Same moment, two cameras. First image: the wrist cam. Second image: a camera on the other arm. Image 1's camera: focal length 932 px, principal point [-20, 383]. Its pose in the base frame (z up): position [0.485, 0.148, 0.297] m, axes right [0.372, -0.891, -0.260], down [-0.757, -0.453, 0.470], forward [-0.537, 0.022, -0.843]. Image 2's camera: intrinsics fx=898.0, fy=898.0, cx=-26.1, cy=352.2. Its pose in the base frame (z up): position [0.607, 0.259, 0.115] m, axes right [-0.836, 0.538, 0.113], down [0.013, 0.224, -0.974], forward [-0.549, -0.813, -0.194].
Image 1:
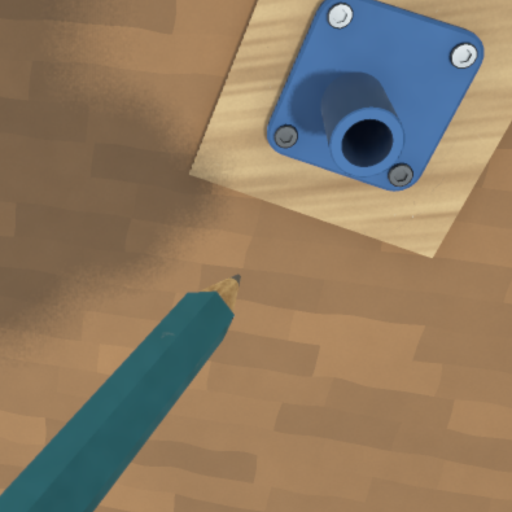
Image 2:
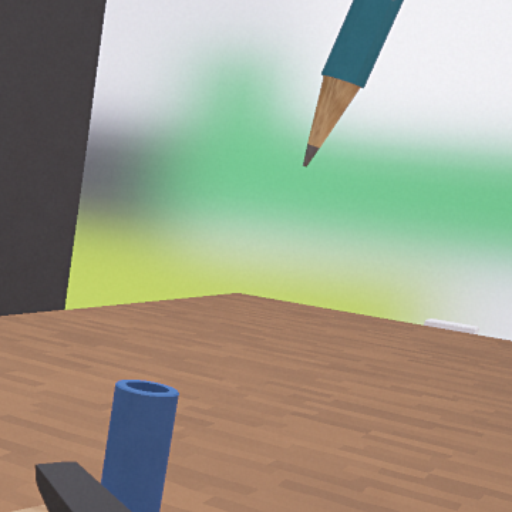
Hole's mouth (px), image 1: [366, 143]
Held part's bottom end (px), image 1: [238, 276]
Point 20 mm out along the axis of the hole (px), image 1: [375, 167]
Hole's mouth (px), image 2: [147, 387]
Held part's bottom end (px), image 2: [304, 166]
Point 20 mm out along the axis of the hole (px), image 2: [159, 309]
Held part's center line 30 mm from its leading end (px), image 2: [360, 39]
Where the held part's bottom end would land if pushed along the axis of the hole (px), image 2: [261, 403]
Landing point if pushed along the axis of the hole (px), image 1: [244, 186]
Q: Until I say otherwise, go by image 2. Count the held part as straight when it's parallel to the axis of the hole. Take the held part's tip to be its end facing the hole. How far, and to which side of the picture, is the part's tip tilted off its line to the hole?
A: 13° to the left
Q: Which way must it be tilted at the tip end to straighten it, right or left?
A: right
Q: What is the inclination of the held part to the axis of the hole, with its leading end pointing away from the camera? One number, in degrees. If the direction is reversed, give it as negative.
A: 5
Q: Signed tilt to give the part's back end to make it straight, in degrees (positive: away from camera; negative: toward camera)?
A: +5°
